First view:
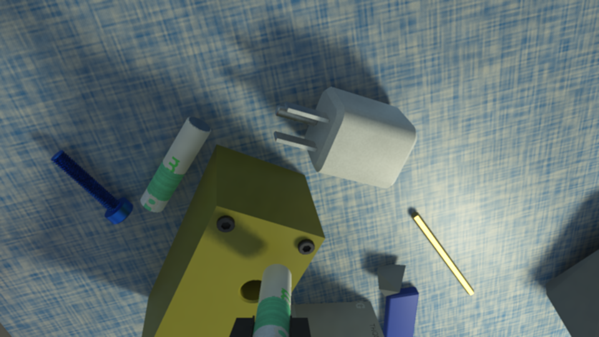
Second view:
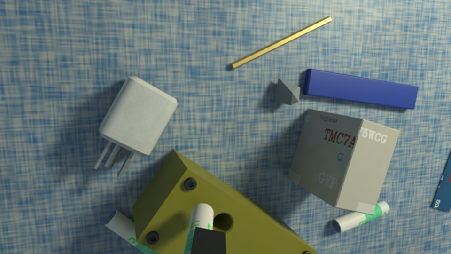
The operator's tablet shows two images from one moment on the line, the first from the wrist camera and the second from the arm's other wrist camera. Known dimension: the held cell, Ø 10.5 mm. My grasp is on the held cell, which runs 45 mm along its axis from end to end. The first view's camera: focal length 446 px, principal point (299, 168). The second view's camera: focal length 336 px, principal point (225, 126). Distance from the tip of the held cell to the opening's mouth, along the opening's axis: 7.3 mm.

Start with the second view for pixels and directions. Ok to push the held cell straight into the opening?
No. Swing the held cell's rear end 17.2 degrees right and 5.8 degrees toward the top of the picture, pivoting on its tip. Shift the held cell 1.2 cm right and 1.1 cm toward the bottom of the picture. Then slide it straight in.
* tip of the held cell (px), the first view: (277, 276)
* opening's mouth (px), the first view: (254, 291)
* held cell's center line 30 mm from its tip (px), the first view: (272, 326)
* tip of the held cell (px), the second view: (202, 212)
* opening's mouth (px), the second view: (222, 224)
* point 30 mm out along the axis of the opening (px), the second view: (242, 253)
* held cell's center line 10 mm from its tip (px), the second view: (201, 223)
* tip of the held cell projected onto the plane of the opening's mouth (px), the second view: (199, 207)
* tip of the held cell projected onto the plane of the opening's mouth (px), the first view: (274, 262)
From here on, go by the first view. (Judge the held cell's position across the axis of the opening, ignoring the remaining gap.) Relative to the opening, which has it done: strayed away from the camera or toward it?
toward
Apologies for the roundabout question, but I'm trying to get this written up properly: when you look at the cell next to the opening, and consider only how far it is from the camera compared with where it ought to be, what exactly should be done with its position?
Move it farther from the camera
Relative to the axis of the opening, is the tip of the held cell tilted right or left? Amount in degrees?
right, 7.9 degrees
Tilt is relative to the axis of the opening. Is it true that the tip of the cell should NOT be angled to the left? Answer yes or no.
no
